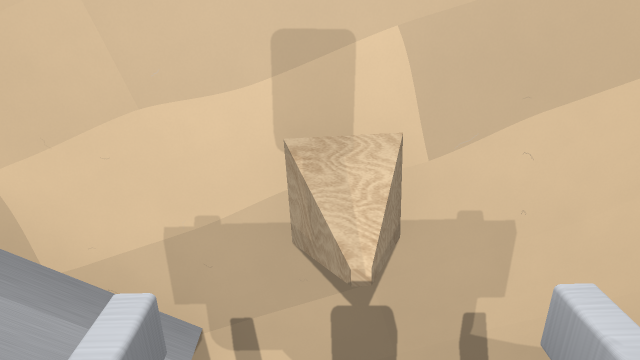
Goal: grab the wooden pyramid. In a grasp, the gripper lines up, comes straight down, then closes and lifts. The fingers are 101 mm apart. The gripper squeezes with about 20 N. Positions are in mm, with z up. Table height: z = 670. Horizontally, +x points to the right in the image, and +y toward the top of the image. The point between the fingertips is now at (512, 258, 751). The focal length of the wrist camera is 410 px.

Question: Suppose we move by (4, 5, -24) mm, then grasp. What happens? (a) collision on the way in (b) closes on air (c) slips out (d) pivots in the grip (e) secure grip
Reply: e

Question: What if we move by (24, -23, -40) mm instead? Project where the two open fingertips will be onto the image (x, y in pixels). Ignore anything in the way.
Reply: (273, 297) and (540, 291)

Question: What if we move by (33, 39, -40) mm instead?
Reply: (291, 137) and (607, 132)

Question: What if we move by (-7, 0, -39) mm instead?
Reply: (181, 245) and (467, 239)

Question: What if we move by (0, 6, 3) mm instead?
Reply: (153, 312) and (553, 303)

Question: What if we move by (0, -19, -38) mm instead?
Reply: (204, 292) and (480, 286)

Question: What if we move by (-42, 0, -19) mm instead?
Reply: (42, 282) and (375, 275)

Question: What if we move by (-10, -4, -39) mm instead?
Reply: (171, 257) and (456, 251)
